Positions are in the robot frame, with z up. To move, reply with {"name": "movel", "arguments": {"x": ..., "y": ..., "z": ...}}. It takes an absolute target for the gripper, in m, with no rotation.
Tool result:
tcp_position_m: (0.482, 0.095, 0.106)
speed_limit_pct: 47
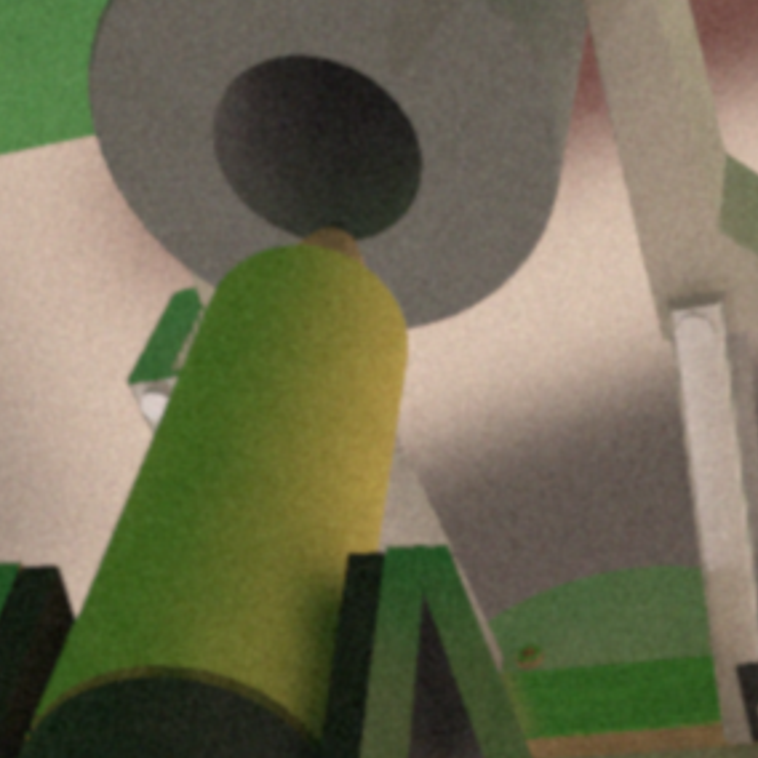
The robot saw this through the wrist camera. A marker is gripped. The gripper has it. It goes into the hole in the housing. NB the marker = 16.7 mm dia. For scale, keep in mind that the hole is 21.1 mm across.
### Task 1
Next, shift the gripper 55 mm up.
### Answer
{"name": "movel", "arguments": {"x": 0.482, "y": 0.095, "z": 0.161}}
